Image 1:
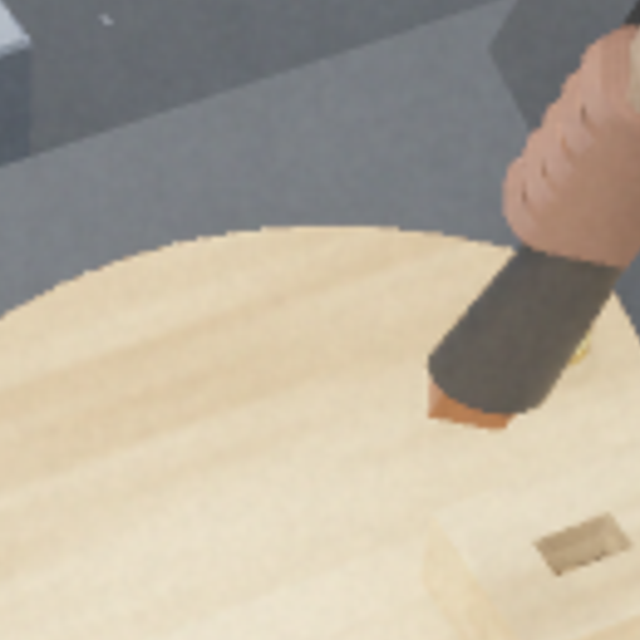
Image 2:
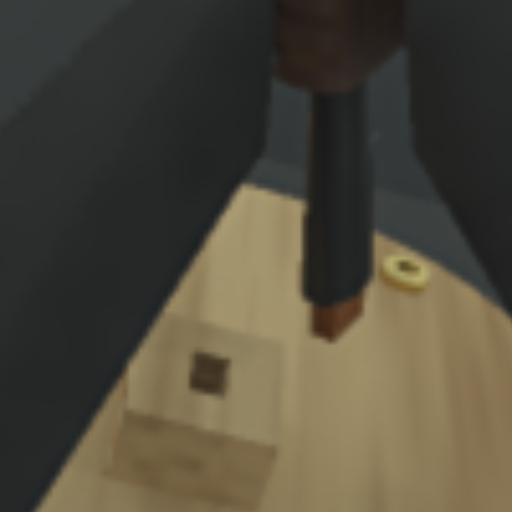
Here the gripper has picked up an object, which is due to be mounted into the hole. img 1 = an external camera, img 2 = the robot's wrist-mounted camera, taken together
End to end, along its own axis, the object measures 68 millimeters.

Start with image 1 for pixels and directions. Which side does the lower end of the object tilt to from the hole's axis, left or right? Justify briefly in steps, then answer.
Lower end at (464, 409)
30 mm back along its center line: (617, 198)
If it were straight, that would be at (516, 110)
The difference has a component of 116.5 px right
At about 15.9 px/mm, that's 116.5 / 15.9 = 7.3 mm
Its tail end leans asin(7.3 / 30) = 14° that way, so its lower end points left
Final answer: left
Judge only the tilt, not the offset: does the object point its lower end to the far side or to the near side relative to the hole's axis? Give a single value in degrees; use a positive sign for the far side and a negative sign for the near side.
9
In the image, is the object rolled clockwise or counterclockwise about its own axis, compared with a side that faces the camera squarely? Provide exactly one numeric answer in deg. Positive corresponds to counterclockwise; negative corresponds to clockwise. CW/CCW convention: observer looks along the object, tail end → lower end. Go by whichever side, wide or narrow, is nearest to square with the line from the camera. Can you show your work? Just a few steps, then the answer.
Across its lower end, its midline runs from (426, 401) to (502, 416)
Square to the camera, that would run from (432, 385) to (497, 432)
So it's rolled about 28° counterclockwise
Final answer: 28
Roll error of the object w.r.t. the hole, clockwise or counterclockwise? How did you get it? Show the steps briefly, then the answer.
Across its lower end, its midline runs from (426, 401) to (502, 416)
Matched to the hole, that would run from (430, 419) to (498, 398)
So it's rolled about 30° clockwise
Final answer: clockwise
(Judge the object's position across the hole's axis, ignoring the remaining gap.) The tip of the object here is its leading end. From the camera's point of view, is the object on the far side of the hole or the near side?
The far side
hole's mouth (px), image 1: (583, 544)
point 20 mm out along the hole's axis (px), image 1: (623, 360)
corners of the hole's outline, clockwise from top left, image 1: (531, 541), (609, 511), (634, 546), (555, 577)
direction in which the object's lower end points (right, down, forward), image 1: [-0.20, 0.41, 0.89]
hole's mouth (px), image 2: (209, 374)
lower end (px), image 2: (336, 324)
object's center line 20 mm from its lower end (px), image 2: (339, 138)
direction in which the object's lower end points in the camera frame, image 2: [-0.02, 0.92, 0.40]
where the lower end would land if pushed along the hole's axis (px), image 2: (318, 373)
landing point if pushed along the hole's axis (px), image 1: (455, 460)
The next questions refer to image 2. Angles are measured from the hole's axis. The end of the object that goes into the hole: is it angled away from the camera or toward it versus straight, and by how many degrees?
Away from the camera, 8°
